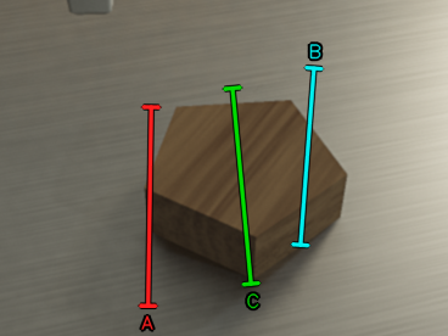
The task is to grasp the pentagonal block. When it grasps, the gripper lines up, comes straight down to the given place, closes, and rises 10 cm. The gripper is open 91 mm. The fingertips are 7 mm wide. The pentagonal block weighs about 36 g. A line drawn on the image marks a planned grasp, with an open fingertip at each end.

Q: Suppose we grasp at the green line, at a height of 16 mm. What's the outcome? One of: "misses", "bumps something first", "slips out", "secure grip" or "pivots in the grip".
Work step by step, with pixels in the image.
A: Open fingertips: [232, 88] and [251, 283]
Way in: clear.
The fingers overlap it by 5 mm from their tips.
Width at the pads: 62 mm
Once gripped, the pads press on it head-on.
Weight: about 36 g
Center of mass: [242, 180], 4 mm horizontally from the middle of where it's gripped
The pads can hold that.
Answer: secure grip
